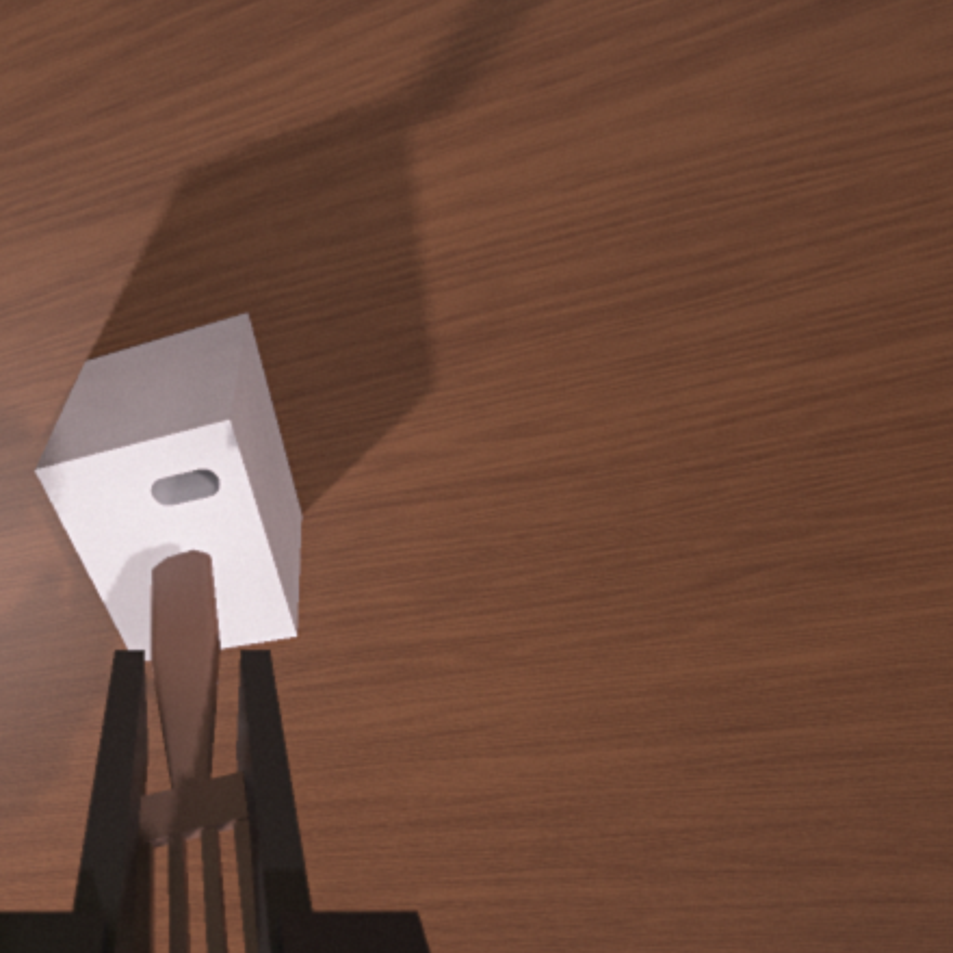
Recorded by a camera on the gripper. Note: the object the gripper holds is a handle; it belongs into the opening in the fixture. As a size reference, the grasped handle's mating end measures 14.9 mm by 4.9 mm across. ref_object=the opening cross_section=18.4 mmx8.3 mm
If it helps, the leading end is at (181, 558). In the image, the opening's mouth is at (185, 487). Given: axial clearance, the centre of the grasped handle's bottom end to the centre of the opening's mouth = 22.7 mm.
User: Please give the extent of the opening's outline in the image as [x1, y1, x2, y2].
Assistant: [151, 468, 220, 506]
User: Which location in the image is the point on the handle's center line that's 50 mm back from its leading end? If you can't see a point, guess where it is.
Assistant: (187, 691)
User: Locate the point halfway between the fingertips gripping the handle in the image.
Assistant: (192, 703)
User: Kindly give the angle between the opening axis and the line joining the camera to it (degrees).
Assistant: 33°
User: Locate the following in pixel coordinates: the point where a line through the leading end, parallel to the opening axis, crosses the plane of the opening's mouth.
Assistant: (192, 505)
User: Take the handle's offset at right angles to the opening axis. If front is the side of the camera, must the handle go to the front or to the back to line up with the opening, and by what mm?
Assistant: To the front, 4.6 mm.
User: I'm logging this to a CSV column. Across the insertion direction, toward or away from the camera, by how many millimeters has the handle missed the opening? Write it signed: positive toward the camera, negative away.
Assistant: -4.6
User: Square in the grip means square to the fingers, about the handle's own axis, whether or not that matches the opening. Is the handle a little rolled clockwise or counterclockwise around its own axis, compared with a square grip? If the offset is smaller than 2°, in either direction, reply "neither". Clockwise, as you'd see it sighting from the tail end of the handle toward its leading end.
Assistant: counterclockwise
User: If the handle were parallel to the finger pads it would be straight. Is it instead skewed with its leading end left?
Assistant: yes
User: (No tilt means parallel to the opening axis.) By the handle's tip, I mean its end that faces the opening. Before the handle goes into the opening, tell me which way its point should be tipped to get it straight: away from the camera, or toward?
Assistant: Toward
